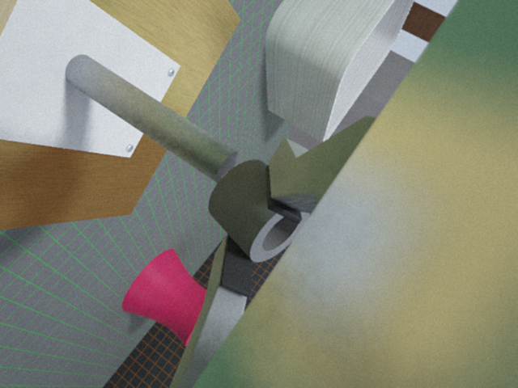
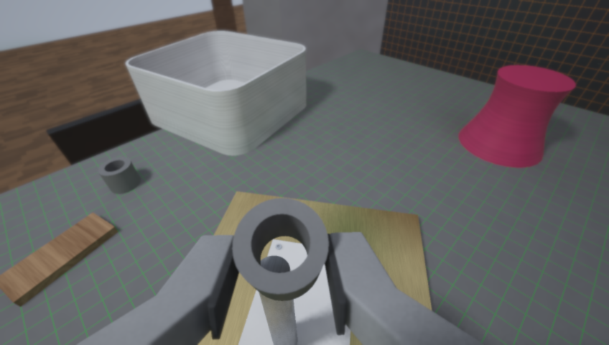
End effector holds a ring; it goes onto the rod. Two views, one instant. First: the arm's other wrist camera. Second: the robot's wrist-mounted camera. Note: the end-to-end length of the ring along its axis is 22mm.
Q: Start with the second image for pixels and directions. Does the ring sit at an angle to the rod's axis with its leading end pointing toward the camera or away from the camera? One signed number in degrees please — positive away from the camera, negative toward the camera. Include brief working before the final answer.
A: Leading end at (284, 259)
20 mm back along its center line: (281, 243)
If it were straight, that would be at (279, 220)
The difference has a component of 19.9 px toward the camera
At about 2.98 px/mm, that's 19.9 / 2.98 = 6.7 mm
Its back end leans asin(6.7 / 20) = 20° that way, so its leading end points away from the camera
So: 20
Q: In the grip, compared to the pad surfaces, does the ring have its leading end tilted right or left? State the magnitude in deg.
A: 0°
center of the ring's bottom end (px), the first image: (238, 189)
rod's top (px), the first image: (227, 167)
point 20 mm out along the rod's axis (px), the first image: (276, 199)
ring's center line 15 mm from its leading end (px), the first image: (267, 218)
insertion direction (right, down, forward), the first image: [-0.82, -0.54, 0.20]
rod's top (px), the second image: (272, 271)
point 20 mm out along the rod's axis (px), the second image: (265, 237)
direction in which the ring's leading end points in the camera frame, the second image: [-0.03, 0.49, 0.87]
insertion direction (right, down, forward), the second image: [0.02, 0.75, 0.66]
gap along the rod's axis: 7.2 mm
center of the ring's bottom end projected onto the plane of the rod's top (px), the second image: (285, 270)
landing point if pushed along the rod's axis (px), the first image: (221, 178)
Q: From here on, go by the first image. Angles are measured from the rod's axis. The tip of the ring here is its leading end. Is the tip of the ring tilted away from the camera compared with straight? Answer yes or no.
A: yes
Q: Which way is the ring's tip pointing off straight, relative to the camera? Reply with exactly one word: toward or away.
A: away
